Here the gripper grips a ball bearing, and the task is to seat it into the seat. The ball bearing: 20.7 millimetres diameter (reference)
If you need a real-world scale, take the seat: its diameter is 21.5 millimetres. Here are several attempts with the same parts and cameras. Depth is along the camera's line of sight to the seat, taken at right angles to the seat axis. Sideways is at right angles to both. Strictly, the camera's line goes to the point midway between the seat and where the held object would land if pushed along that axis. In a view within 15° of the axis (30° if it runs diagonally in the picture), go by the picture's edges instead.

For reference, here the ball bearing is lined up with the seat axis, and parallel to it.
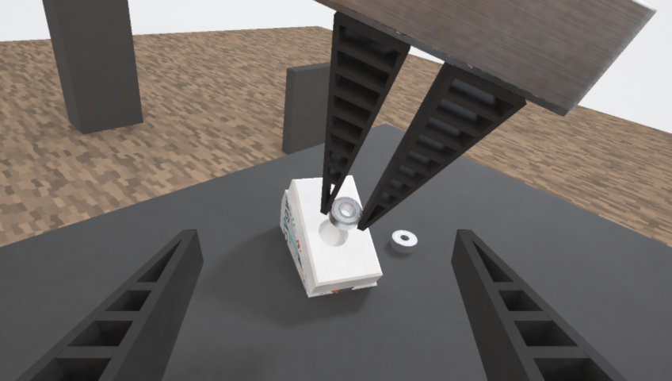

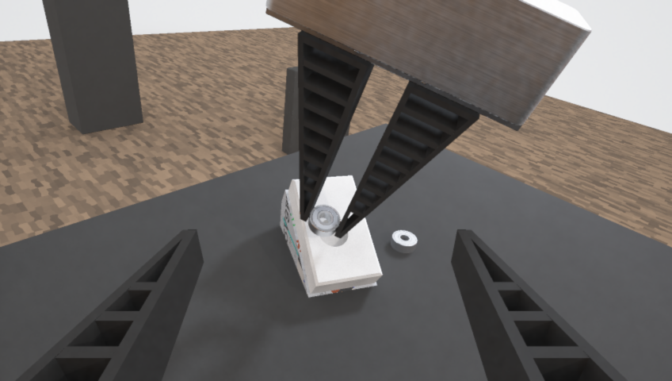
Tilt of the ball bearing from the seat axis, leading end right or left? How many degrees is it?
3° right
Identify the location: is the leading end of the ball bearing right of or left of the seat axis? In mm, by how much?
9.4 mm left

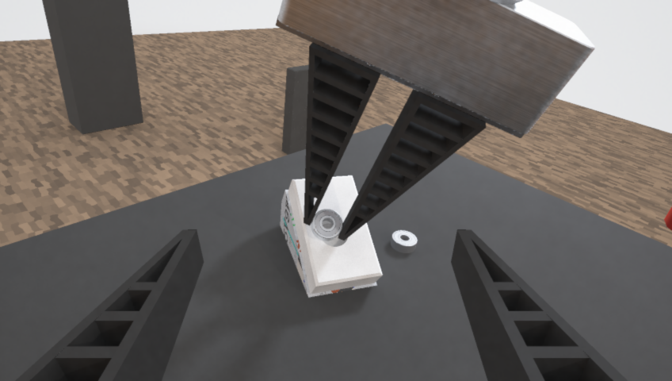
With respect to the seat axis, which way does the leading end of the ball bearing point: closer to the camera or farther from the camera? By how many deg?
13° farther
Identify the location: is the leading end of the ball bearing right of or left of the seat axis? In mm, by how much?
6.7 mm left

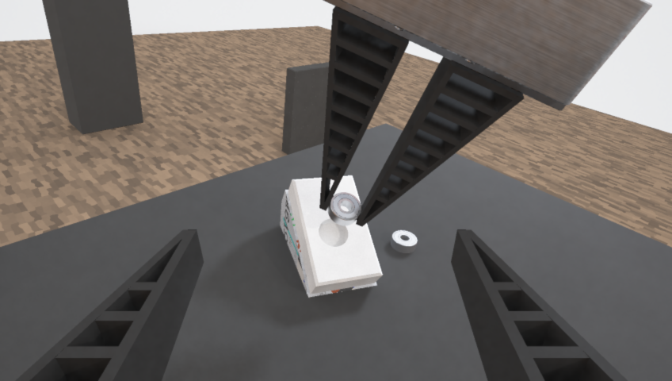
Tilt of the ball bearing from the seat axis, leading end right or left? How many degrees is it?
0°
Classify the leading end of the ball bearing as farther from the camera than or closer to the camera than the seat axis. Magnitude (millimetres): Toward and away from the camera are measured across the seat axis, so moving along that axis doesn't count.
2.4 mm farther
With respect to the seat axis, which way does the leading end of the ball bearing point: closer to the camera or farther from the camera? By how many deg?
0°
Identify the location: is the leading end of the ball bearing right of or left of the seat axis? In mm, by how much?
2.0 mm left

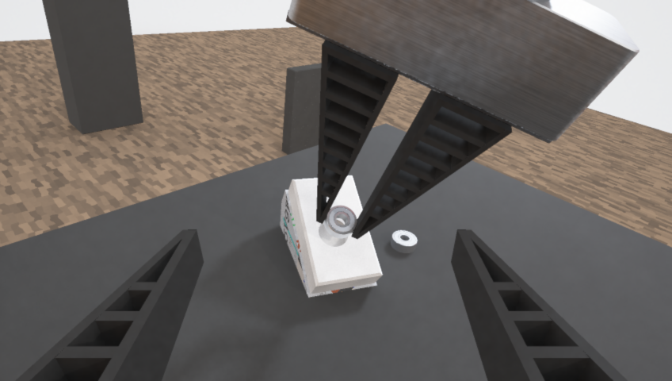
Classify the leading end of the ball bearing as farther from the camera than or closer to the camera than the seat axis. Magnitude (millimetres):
0.2 mm closer
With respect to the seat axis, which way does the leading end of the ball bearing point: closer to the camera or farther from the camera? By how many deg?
4° farther

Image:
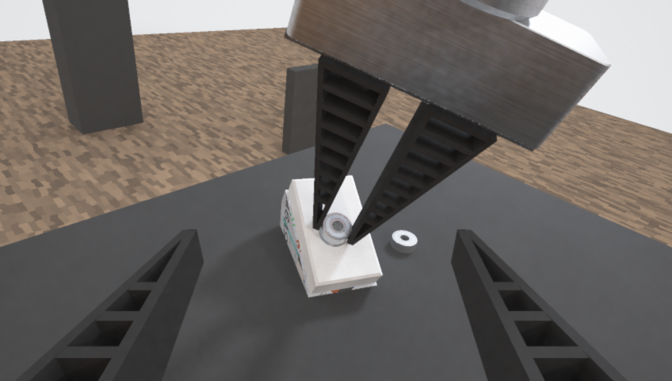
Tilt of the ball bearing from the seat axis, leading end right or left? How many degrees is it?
0°
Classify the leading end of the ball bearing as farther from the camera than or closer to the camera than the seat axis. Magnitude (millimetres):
0.0 mm
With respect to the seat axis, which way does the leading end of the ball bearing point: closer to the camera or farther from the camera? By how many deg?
0°
